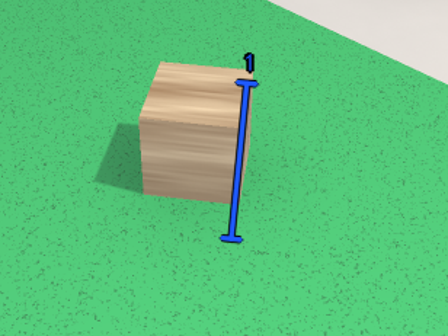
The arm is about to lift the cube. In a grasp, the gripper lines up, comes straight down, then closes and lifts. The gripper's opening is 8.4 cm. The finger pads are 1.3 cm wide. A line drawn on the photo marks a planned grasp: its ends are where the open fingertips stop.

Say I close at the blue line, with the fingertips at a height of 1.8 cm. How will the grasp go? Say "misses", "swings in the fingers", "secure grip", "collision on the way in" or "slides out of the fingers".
secure grip
